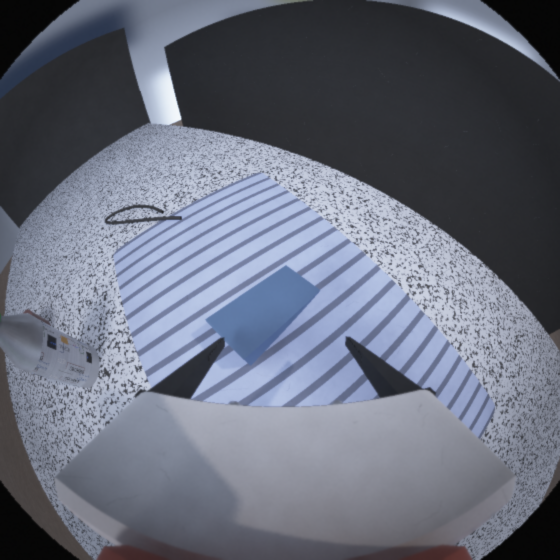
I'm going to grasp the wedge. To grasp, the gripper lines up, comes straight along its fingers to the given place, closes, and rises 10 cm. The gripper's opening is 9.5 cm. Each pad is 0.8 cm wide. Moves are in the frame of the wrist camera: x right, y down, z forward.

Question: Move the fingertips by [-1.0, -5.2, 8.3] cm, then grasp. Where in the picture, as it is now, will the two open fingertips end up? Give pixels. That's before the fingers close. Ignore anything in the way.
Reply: [233, 277] and [316, 276]

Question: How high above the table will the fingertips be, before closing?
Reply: 1.5 cm

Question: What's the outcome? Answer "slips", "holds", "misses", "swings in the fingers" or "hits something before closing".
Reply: slips
